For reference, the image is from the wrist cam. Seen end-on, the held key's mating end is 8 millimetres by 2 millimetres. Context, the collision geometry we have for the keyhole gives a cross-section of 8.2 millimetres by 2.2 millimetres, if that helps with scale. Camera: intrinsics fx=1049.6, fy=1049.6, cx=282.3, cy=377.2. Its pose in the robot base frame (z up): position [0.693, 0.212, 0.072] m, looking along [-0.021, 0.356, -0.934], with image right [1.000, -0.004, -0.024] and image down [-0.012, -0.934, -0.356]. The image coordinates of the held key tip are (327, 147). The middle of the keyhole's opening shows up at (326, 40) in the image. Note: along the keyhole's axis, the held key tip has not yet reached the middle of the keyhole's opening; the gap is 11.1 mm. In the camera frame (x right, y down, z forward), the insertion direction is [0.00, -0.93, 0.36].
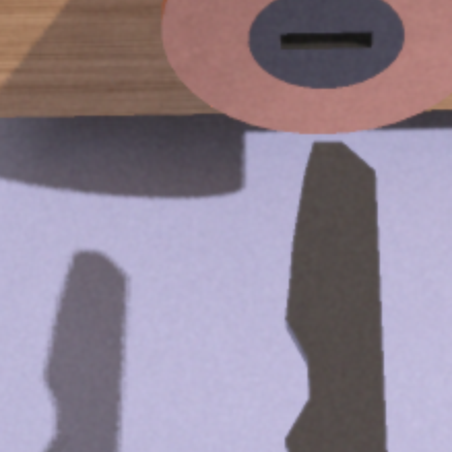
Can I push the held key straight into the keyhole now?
Yes. It's lined up and straight, so guide it straight in.
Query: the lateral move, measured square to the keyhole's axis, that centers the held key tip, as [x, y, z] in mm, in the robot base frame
[0.1, 0.0, 0.0]
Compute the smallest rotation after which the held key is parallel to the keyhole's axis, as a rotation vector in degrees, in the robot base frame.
[0, 0, 0]
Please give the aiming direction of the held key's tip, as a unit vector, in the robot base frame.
[0.00, 1.00, 0.00]
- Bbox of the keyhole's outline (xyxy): [279, 31, 373, 49]
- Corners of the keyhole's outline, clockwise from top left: (279, 33), (373, 31), (371, 47), (280, 49)
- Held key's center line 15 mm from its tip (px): (330, 307)
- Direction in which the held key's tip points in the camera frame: [0.00, -0.93, 0.36]
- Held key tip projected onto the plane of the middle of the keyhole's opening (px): (324, 40)
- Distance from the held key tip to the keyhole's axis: 0.1 mm
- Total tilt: 0.1°
